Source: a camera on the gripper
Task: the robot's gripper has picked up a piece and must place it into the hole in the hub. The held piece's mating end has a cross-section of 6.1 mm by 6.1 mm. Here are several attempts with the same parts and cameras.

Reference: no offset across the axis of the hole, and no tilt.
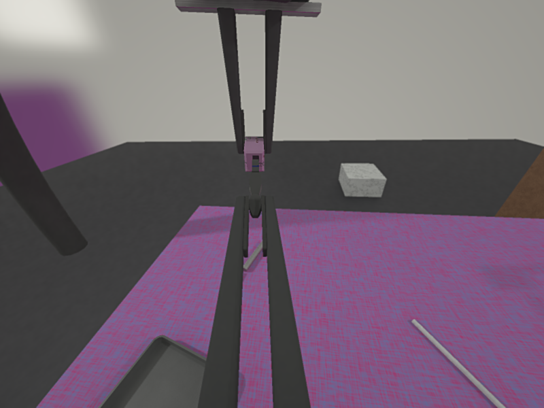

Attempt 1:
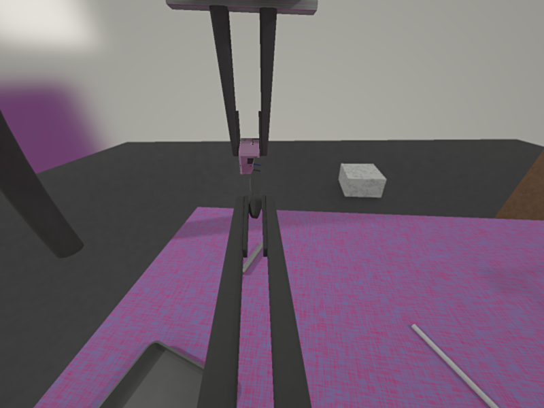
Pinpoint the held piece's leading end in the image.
(256, 160)
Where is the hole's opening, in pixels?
(250, 161)

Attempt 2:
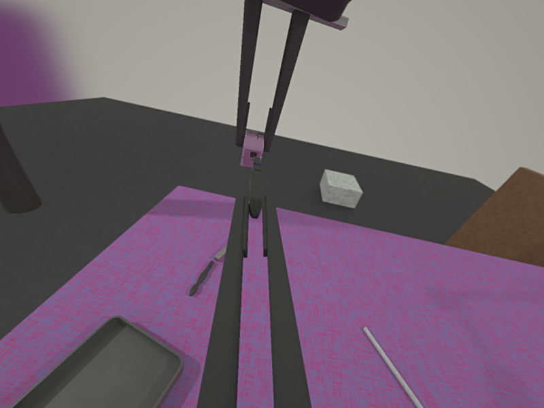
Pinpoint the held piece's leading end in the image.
(256, 159)
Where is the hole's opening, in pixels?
(253, 155)

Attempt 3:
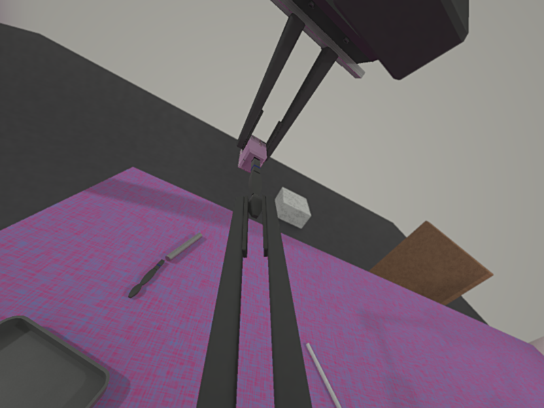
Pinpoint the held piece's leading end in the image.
(255, 162)
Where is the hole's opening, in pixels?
(255, 160)

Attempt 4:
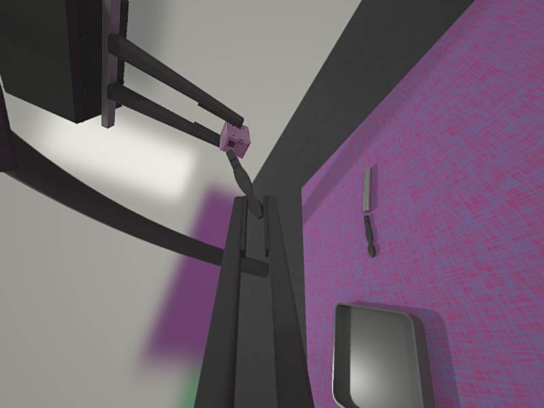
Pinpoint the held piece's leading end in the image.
(230, 152)
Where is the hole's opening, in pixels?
(231, 144)

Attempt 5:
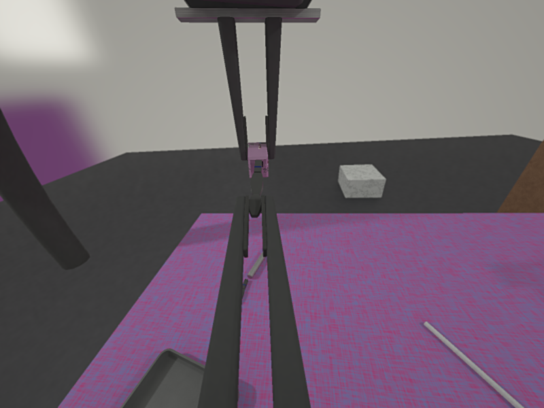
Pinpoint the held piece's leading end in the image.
(258, 162)
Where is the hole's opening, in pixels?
(259, 164)

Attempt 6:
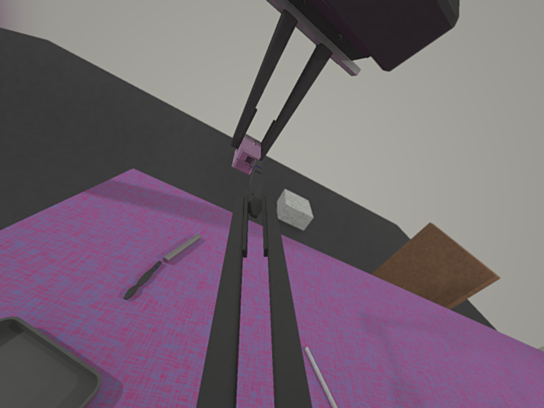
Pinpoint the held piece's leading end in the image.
(257, 162)
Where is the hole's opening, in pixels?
(249, 160)

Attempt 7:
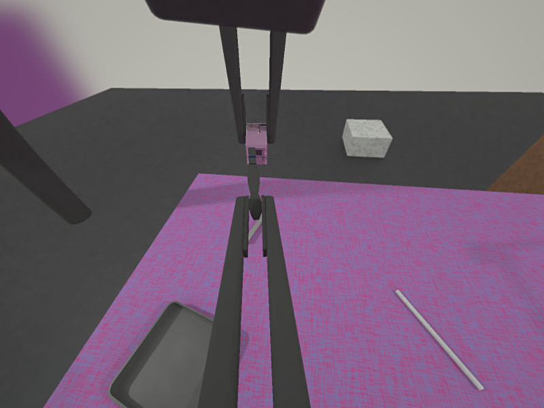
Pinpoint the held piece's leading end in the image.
(251, 149)
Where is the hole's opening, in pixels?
(258, 153)
